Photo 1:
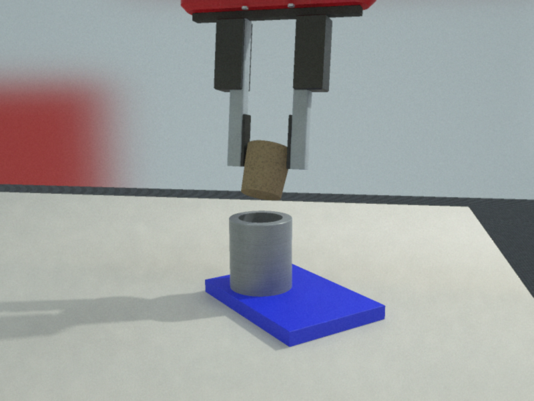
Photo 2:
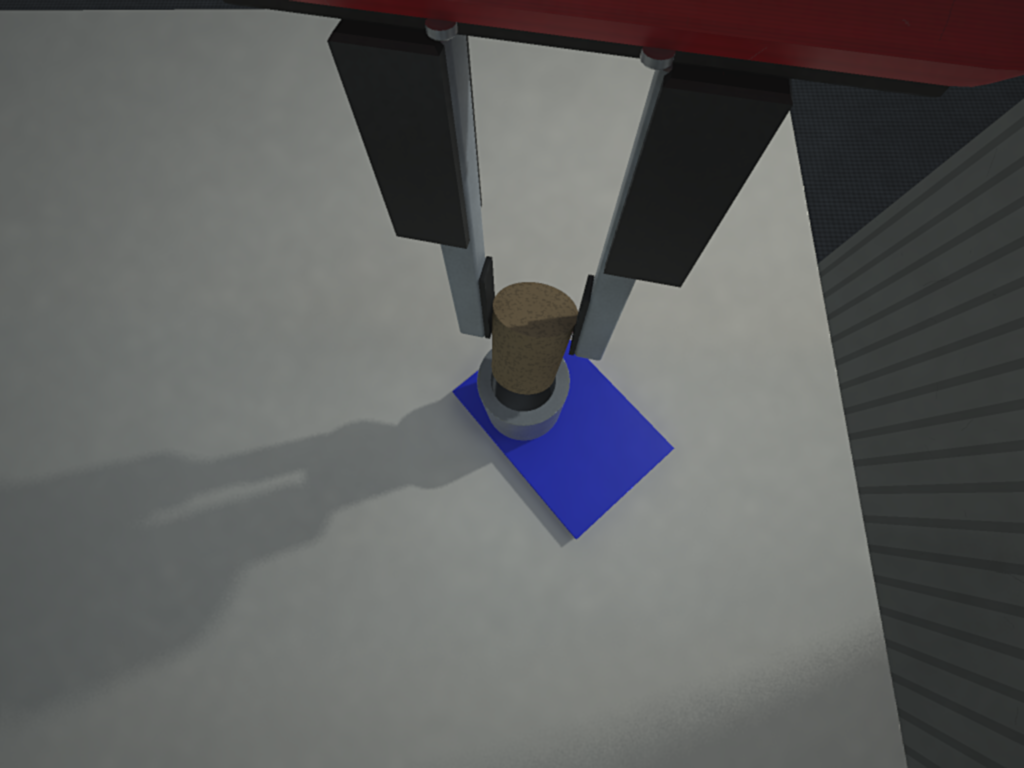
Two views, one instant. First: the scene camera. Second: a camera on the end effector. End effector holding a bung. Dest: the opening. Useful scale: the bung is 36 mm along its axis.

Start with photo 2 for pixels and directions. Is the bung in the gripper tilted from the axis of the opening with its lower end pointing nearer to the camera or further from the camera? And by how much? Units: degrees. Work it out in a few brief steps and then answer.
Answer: If it were straight, the bung would be seen about 18° from end-on
It's seen about 43° from end-on
Its rear end leans 43 - 18 = 25° further from the camera, so its lower end points nearer to the camera
Final answer: Nearer, 25°
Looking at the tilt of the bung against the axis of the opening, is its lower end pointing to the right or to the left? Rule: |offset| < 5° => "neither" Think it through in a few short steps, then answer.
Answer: Lower end at (523,369)
30 mm back along its center line: (533,318)
If it were straight, that would be at (523,345)
The difference has a component of 10.8 px to the right
At about 2.56 px/mm, that's 10.8 / 2.56 = 4.2 mm
Its rear end leans asin(4.2 / 30) = 8° that way, so its lower end points to the left
Final answer: Left
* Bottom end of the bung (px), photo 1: (260,195)
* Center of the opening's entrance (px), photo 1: (260,217)
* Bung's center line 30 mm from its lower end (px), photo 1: (268,155)
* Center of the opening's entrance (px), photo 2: (523,379)
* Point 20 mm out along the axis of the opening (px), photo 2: (523,367)
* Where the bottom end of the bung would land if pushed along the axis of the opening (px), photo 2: (523,379)
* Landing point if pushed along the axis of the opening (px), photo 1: (261,217)
